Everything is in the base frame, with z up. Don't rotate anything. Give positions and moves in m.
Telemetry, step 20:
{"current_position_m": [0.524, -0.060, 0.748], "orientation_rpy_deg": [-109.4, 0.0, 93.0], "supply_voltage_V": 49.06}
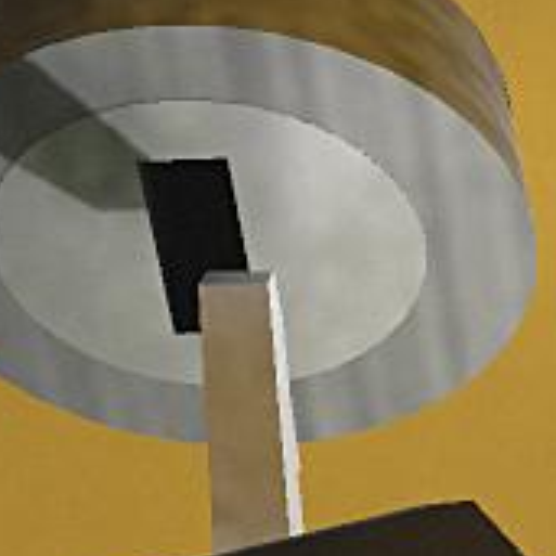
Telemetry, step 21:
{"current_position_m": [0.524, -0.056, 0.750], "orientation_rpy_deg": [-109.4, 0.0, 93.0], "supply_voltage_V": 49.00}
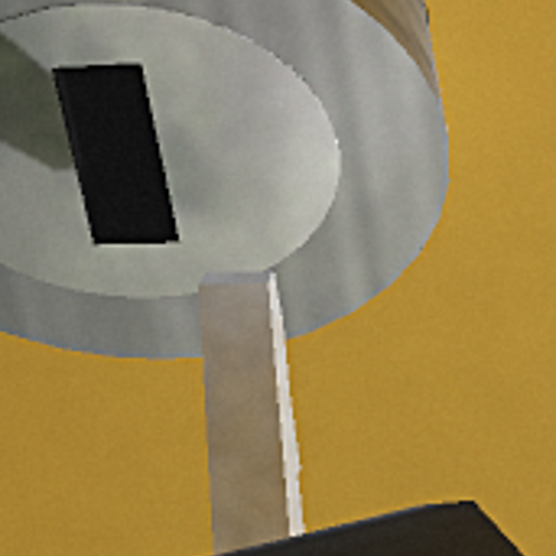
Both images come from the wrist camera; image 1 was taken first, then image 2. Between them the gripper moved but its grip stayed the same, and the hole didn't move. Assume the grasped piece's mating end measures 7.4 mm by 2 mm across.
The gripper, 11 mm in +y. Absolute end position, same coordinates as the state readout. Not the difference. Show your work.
Now at [0.524, -0.056, 0.750]
Move by [0.000, 0.011, 0.000]
x: 0.524 + 0.000 = 0.524
y: -0.056 + 0.011 = -0.045
z: 0.750 + 0.000 = 0.750
Final answer: [0.524, -0.045, 0.750]
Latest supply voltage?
49.00 V
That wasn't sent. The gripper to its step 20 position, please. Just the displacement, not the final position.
[0.000, -0.004, -0.002]
